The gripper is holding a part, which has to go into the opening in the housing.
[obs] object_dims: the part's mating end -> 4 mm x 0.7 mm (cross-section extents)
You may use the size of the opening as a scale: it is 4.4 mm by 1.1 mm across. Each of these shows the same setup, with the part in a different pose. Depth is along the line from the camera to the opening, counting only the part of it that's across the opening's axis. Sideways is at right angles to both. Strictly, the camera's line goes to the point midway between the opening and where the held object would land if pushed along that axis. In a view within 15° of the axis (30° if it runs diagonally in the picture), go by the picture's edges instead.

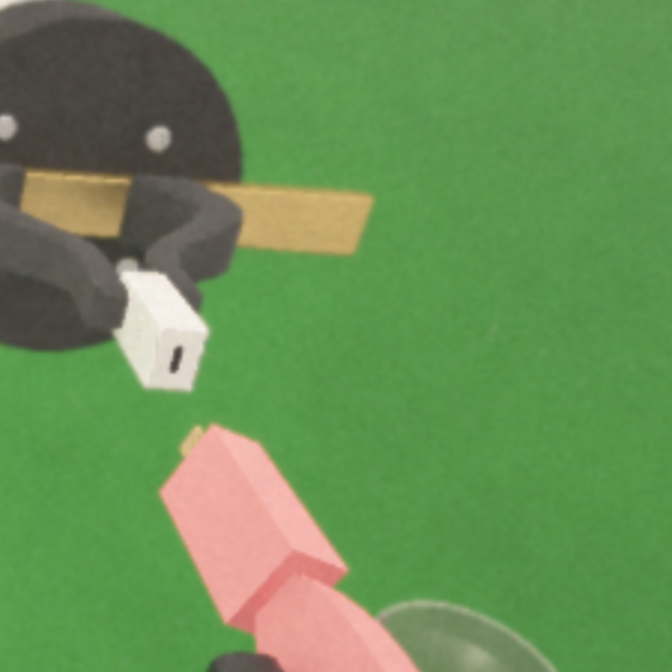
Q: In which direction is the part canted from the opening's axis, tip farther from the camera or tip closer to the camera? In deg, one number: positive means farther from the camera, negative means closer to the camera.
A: -3
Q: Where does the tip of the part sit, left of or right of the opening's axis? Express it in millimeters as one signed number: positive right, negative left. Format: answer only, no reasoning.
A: -4
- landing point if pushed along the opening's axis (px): [149, 372]

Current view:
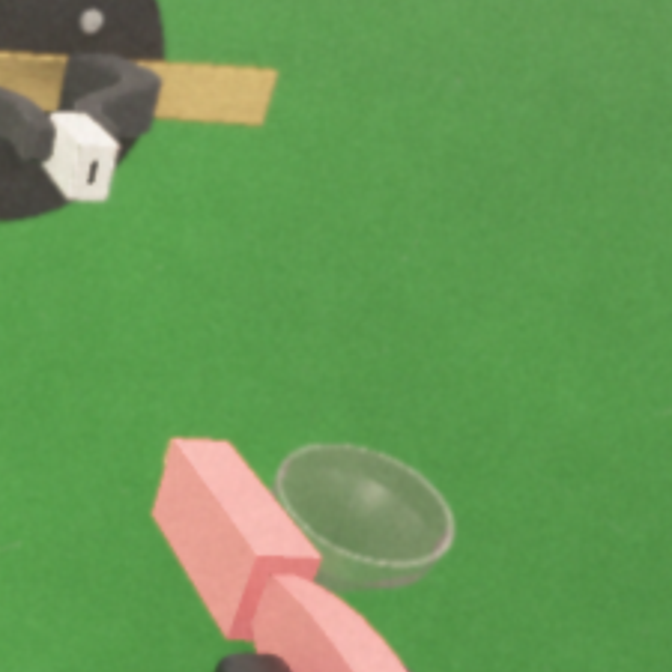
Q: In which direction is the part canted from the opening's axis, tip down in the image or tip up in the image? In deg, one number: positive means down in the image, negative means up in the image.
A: 2
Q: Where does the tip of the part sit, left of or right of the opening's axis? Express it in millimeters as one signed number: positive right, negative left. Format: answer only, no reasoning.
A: -2
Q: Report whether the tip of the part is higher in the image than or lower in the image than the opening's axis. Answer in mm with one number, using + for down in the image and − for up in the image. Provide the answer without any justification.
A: 20
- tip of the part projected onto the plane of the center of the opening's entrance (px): [66, 274]

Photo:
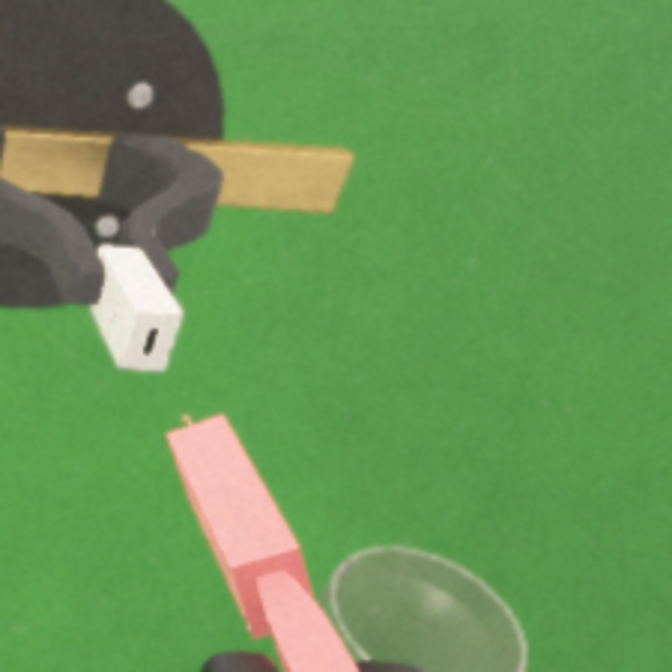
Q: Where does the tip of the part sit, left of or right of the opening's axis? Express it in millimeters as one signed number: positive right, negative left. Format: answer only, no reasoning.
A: -1
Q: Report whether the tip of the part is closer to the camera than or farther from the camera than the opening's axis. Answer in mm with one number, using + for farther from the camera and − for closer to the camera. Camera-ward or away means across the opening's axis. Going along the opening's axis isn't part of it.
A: -1
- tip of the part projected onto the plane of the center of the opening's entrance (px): [142, 340]

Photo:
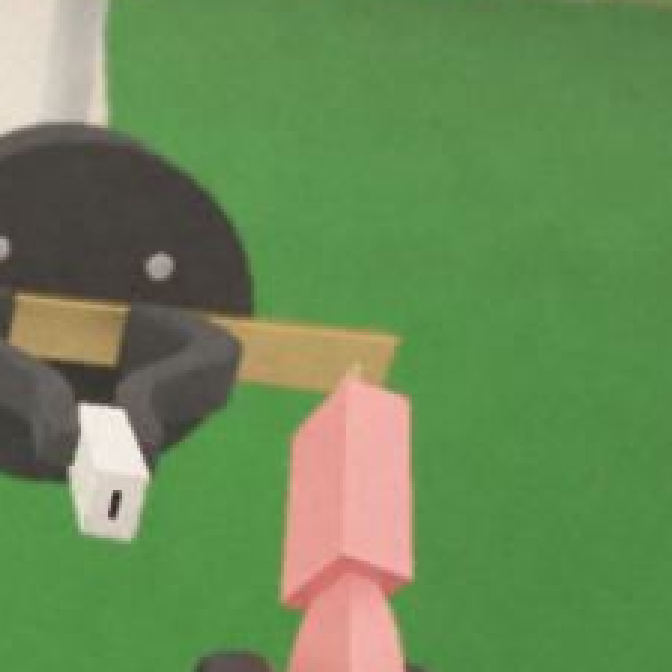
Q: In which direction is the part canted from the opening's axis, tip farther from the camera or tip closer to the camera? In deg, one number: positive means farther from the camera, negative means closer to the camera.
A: -16
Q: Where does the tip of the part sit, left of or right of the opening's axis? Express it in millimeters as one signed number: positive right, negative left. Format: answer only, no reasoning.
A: 32
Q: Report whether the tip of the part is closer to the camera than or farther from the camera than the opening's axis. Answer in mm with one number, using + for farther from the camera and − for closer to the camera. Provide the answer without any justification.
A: -3
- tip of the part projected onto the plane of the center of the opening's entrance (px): [342, 367]

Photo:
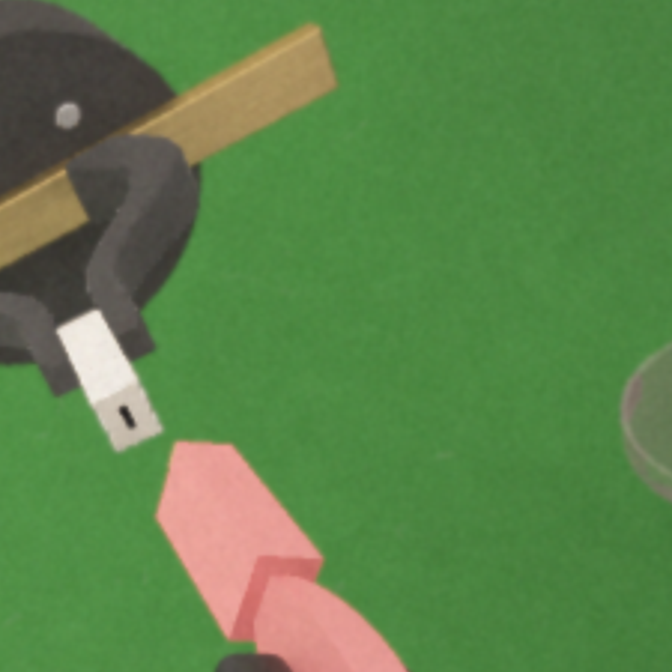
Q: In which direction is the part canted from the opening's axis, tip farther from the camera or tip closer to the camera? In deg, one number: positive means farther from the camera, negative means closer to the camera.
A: 3
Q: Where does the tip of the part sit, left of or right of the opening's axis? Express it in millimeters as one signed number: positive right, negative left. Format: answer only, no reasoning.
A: 3
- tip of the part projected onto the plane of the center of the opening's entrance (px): [148, 408]

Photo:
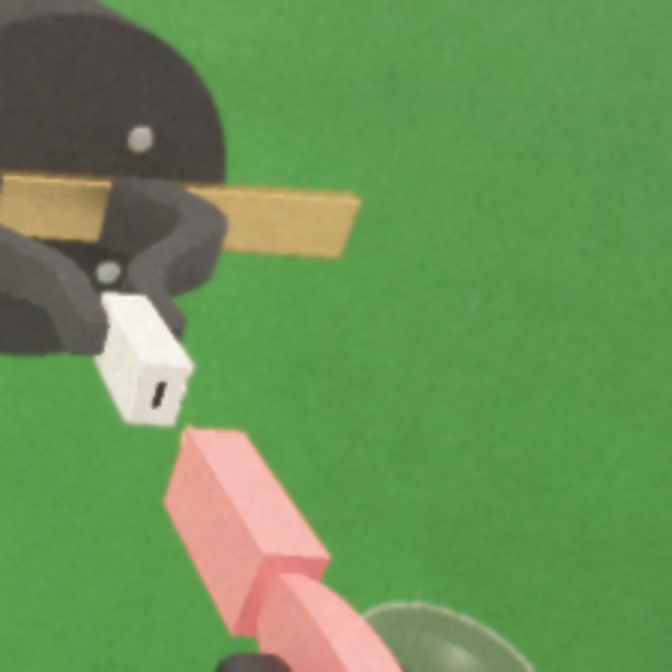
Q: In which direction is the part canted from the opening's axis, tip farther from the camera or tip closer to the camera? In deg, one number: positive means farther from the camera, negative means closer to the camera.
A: 0
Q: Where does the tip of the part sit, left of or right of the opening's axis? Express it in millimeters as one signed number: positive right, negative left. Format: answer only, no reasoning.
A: 0
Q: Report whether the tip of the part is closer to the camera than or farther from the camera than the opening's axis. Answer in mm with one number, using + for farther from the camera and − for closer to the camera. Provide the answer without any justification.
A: 0
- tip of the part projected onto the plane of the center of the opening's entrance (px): [158, 394]

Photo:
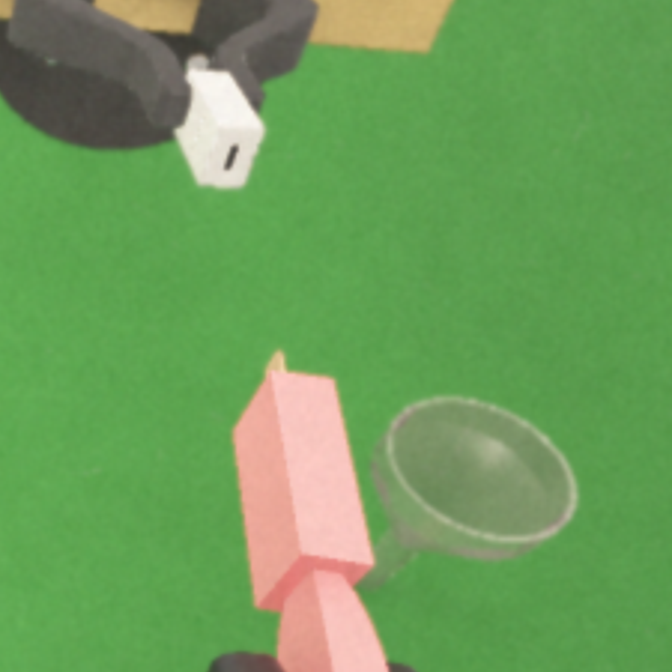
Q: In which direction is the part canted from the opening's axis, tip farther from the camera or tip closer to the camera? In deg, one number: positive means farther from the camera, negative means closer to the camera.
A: -6
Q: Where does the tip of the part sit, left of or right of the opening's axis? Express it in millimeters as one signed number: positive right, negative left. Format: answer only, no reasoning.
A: -7
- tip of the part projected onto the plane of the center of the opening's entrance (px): [185, 168]

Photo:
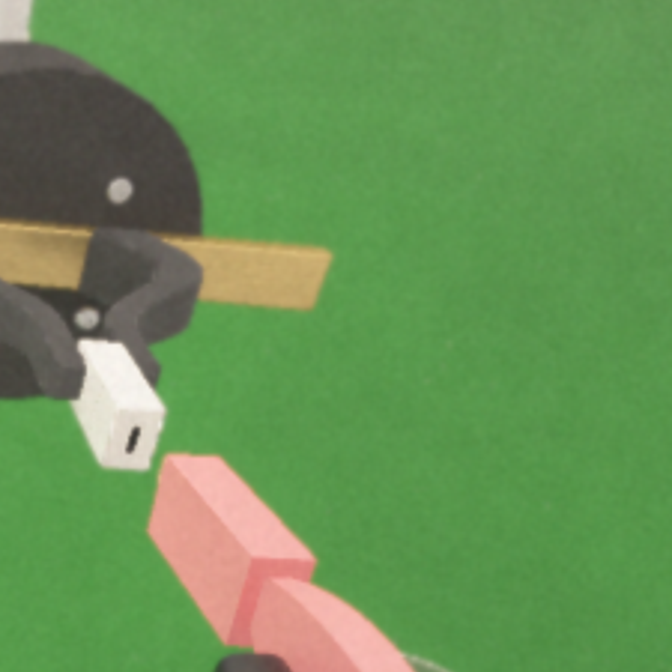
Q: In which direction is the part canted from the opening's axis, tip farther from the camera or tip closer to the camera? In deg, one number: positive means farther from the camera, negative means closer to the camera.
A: 3
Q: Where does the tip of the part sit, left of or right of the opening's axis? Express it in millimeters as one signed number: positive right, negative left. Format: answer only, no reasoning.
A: 1
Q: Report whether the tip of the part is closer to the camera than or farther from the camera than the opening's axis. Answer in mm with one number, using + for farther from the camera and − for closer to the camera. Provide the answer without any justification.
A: -1
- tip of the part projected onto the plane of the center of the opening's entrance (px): [139, 430]
